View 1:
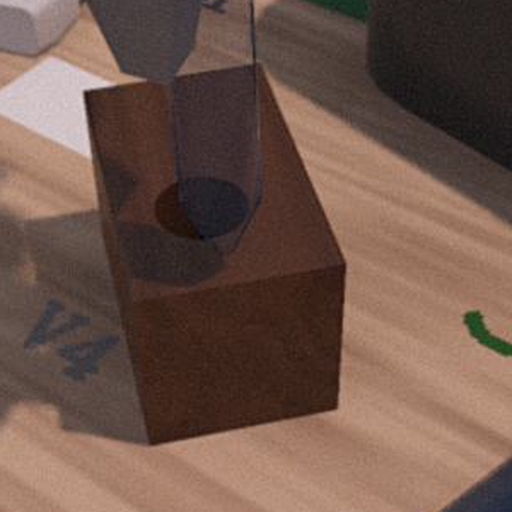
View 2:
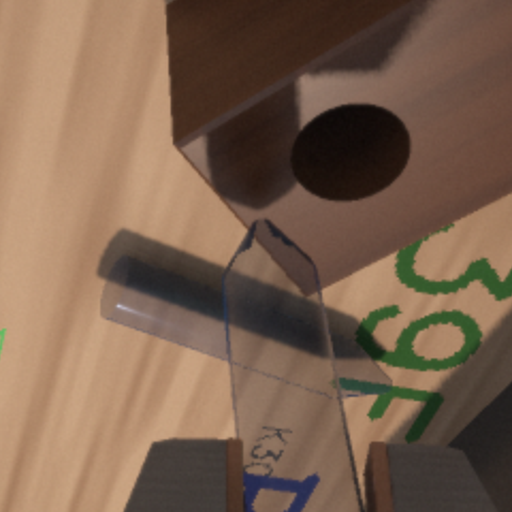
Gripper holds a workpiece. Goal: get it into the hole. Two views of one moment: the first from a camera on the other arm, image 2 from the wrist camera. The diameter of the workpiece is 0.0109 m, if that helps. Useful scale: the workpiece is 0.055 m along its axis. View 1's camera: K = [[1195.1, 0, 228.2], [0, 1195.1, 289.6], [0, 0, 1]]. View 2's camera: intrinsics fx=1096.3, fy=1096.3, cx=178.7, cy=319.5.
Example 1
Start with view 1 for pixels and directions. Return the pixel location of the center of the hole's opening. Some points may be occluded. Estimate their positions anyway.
(201, 207)

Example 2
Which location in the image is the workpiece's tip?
(225, 249)

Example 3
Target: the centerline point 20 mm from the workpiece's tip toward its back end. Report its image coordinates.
(216, 132)

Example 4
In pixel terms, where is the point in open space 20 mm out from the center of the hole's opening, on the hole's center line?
(194, 95)

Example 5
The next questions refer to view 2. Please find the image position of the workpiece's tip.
(261, 227)

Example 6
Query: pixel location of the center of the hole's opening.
(350, 154)

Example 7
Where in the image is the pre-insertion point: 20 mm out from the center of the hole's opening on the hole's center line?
(379, 269)

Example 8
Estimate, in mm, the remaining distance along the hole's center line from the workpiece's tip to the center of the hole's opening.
3.2 mm

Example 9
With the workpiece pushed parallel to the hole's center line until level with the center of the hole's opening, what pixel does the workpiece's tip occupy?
(259, 210)

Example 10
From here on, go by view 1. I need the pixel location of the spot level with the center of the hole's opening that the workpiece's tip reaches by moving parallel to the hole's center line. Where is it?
(226, 266)

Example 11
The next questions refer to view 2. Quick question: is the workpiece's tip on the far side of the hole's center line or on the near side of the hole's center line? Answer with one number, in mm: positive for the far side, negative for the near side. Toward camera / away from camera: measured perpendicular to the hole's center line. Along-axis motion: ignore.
5.6

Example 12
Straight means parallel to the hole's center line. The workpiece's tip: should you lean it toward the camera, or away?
toward

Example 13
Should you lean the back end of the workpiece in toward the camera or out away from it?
away
